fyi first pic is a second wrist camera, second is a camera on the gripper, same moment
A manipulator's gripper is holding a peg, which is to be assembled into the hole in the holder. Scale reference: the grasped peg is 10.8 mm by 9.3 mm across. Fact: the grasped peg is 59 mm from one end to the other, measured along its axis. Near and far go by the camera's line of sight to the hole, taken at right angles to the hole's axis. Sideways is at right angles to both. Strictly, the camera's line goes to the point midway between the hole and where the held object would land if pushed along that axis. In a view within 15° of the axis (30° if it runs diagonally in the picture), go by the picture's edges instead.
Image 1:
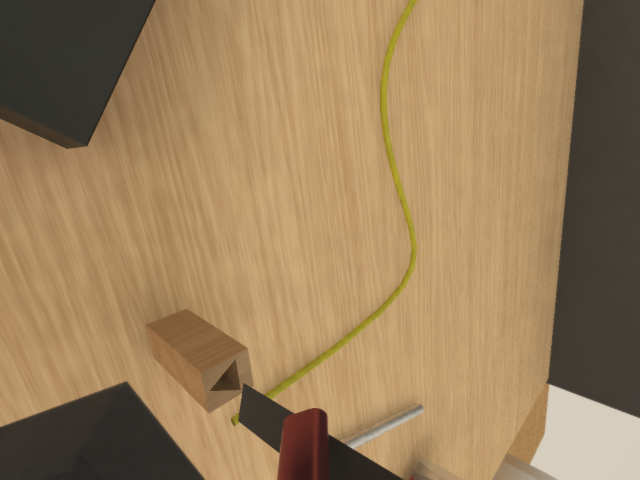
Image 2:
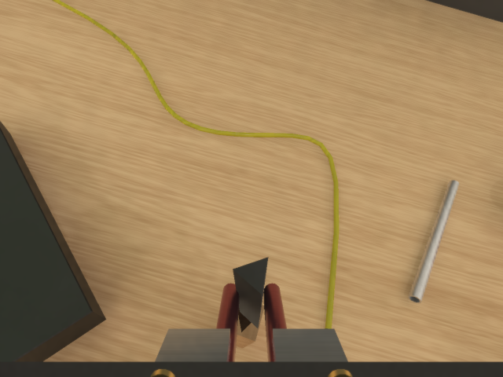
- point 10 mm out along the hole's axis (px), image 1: (246, 394)
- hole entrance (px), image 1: (228, 379)
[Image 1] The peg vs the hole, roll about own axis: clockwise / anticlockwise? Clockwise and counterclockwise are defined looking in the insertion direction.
anticlockwise
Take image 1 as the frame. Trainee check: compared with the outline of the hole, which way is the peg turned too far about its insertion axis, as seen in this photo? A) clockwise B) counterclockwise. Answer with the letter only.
B
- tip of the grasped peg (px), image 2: (253, 314)
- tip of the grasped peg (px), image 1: (250, 400)
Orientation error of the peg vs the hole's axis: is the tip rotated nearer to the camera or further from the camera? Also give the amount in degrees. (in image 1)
further, 8.5°
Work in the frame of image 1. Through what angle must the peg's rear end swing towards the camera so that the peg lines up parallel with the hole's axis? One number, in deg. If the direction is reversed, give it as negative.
-8.5
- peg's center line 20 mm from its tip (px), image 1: (290, 426)
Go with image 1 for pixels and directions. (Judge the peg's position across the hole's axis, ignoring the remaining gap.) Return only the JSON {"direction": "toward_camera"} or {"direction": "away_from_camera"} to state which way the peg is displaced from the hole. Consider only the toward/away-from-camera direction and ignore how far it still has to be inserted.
{"direction": "away_from_camera"}
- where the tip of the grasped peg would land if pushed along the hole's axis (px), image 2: (249, 318)
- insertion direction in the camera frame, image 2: [-0.16, 0.54, 0.83]
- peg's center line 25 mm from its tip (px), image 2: (253, 301)
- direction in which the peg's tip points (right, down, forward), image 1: [-0.66, 0.00, 0.76]
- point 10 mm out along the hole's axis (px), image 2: (249, 314)
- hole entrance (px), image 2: (245, 317)
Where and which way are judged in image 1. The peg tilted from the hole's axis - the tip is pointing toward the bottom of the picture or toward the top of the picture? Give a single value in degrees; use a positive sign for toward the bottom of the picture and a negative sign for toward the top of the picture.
3.3
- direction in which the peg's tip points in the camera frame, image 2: [0.00, 0.56, 0.83]
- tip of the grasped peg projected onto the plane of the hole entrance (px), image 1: (230, 384)
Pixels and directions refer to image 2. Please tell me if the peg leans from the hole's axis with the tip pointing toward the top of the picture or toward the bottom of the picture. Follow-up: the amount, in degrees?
down, 1.2°
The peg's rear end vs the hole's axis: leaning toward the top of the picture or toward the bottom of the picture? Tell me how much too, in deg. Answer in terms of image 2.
up, 1.2°
